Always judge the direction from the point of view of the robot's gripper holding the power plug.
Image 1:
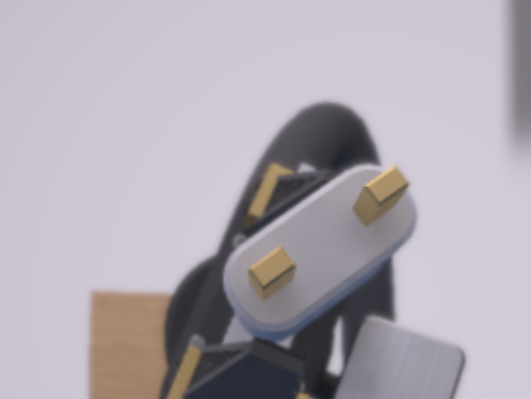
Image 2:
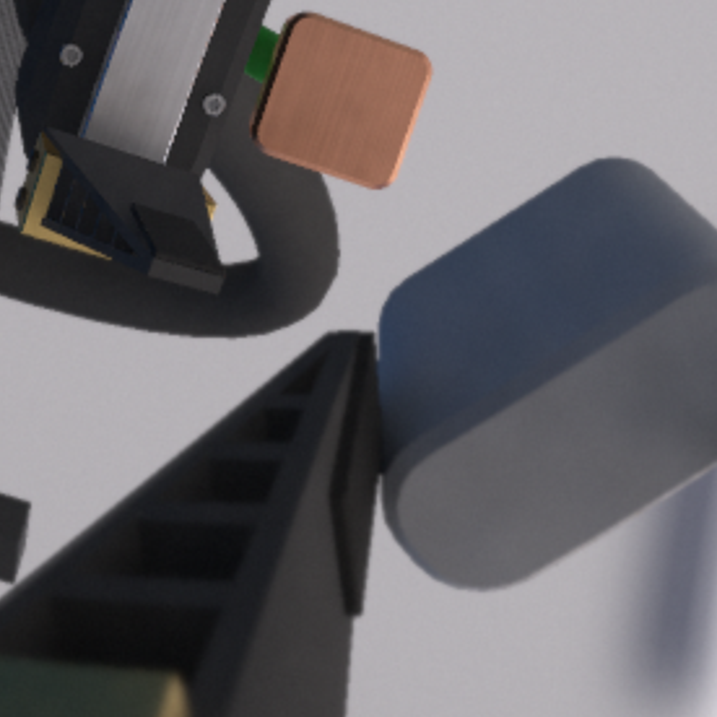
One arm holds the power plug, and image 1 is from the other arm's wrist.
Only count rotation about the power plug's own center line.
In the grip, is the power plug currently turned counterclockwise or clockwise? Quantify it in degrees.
Counterclockwise, 31°
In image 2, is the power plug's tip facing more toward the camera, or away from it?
Away
